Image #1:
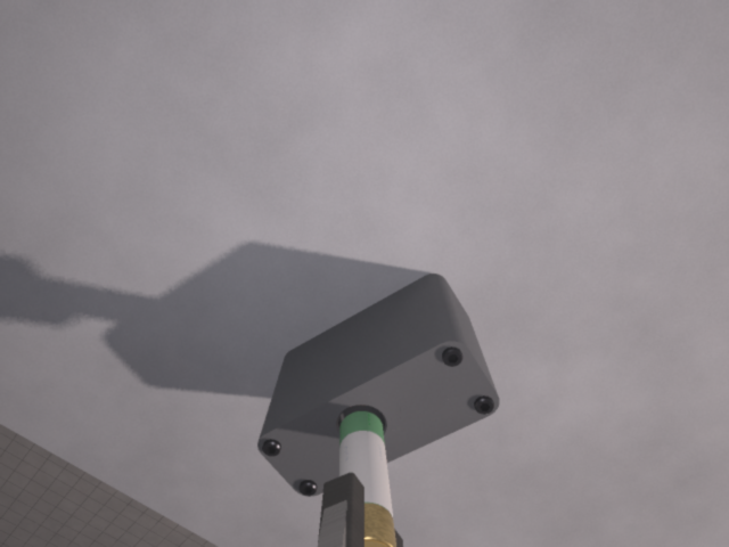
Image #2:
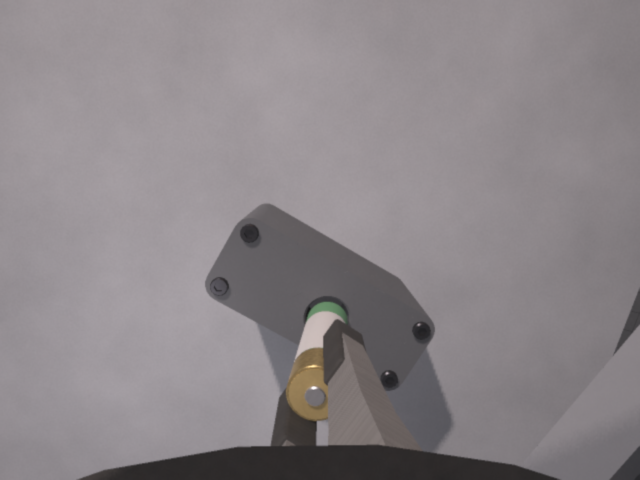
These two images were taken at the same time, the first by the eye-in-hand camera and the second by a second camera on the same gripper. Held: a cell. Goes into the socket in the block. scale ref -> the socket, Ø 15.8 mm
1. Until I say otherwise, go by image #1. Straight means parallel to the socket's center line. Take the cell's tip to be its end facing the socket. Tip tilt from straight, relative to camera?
5° away from the camera.
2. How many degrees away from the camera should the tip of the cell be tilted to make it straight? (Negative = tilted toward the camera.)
-5°
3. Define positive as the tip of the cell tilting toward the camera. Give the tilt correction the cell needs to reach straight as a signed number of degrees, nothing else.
5
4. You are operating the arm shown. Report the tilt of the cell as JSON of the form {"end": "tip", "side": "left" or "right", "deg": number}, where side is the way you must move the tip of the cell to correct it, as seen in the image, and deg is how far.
{"end": "tip", "side": "right", "deg": 3}
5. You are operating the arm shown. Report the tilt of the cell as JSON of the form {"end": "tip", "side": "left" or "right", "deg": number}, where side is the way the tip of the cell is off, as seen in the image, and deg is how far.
{"end": "tip", "side": "left", "deg": 3}
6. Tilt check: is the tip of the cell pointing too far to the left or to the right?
left
